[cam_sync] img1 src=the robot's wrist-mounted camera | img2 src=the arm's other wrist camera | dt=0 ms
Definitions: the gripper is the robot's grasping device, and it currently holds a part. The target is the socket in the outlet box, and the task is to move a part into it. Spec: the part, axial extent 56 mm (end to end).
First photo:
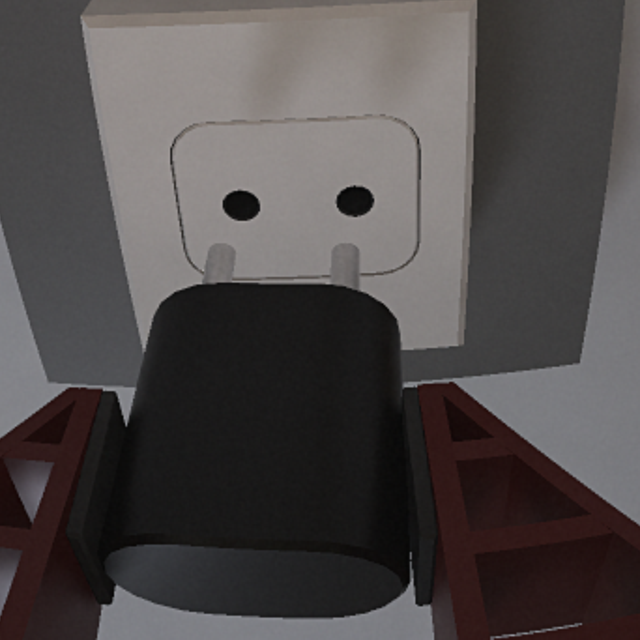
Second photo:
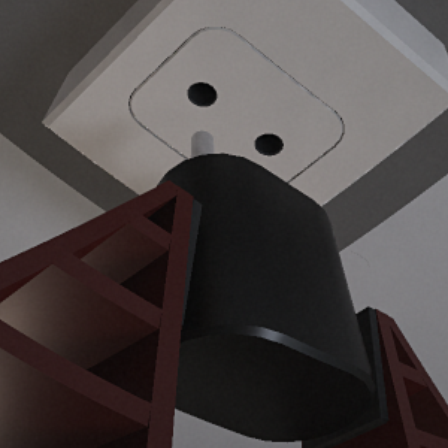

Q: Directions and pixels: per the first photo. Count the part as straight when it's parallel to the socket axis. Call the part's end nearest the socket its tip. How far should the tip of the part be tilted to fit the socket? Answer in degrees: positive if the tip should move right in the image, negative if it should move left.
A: -2.2°
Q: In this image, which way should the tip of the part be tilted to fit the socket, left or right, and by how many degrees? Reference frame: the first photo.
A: Left, 2.2 degrees
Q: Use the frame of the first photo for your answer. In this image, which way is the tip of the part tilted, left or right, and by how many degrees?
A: Right, 2.2 degrees
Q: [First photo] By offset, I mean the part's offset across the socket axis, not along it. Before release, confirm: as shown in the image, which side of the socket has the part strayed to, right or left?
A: Left
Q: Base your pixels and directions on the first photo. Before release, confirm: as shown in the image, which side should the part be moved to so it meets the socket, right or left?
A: Right
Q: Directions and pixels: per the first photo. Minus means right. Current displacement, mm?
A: 2.0 mm
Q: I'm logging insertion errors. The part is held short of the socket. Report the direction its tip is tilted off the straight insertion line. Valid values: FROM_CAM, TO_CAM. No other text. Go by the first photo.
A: TO_CAM
